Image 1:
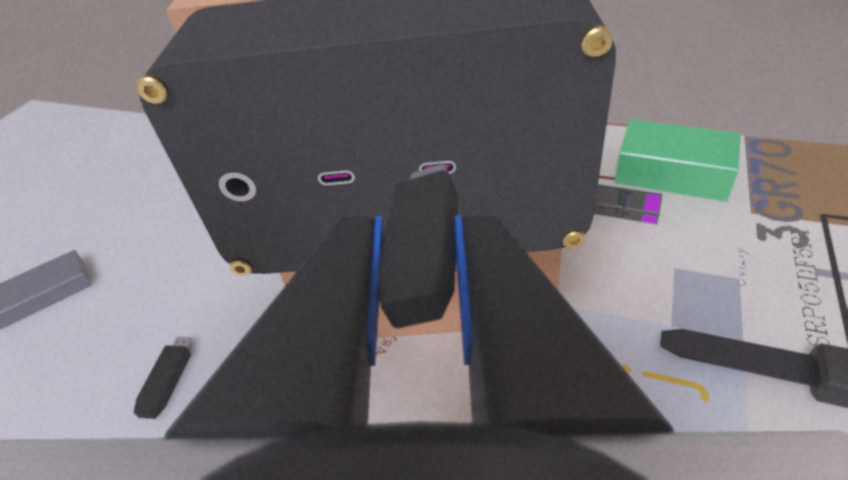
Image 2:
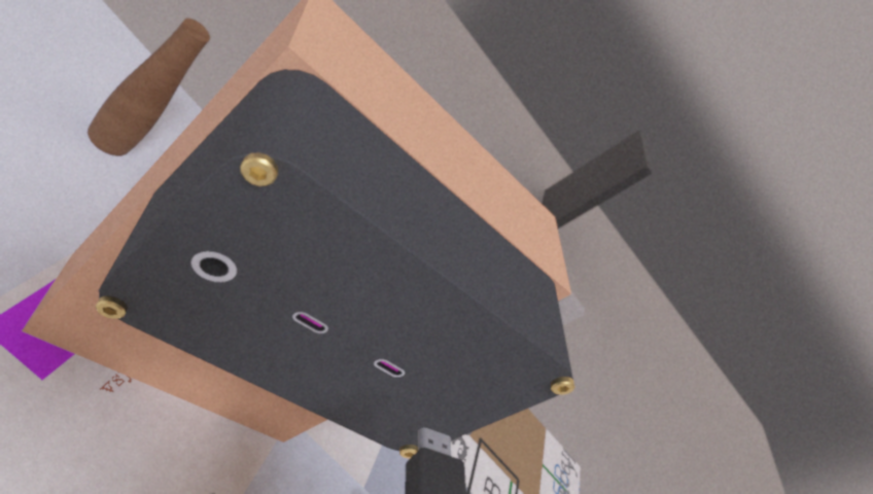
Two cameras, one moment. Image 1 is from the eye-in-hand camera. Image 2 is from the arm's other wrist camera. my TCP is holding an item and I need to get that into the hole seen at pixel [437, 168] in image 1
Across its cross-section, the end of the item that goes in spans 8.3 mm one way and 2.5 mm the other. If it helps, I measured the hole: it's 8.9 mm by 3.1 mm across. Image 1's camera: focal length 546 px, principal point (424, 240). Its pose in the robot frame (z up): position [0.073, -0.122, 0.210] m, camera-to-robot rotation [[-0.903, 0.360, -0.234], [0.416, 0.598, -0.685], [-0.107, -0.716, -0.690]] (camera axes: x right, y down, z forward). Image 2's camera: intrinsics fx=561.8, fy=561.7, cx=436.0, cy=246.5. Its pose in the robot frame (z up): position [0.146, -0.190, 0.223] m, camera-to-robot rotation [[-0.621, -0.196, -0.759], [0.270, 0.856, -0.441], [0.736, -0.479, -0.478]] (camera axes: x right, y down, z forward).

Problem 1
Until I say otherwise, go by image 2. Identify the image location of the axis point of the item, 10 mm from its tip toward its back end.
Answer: (435, 474)
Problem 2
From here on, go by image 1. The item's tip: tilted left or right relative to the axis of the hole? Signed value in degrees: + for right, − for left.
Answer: +5
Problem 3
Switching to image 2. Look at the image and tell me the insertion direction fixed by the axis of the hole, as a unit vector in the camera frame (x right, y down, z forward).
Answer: [0.01, -0.70, 0.71]
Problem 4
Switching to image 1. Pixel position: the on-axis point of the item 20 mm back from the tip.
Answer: (422, 229)
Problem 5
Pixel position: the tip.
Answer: (429, 172)
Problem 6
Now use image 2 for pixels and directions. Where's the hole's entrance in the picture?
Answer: (389, 368)
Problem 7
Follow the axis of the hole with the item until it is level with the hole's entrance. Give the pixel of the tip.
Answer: (435, 340)
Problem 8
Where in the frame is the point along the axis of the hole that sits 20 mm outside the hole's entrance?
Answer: (384, 435)
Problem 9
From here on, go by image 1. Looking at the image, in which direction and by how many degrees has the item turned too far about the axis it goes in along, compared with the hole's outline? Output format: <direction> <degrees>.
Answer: counterclockwise 15
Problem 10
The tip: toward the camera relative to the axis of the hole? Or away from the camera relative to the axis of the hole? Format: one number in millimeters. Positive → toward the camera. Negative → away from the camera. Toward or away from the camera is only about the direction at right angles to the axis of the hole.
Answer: +18.4
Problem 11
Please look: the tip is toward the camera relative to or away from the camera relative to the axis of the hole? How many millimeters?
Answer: 18.4 mm toward
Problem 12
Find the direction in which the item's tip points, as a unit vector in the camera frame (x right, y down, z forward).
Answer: [0.07, -0.62, 0.78]
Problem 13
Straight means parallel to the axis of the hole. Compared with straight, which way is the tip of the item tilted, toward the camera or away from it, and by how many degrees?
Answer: Away from the camera, 5°
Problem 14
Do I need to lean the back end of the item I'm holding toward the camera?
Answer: No.
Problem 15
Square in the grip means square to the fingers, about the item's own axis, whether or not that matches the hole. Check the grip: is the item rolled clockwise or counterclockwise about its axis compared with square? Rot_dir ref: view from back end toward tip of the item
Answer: Counterclockwise
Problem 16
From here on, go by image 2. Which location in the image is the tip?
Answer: (434, 433)
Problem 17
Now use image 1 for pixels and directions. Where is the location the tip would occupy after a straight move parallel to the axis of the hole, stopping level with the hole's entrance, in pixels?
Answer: (426, 108)
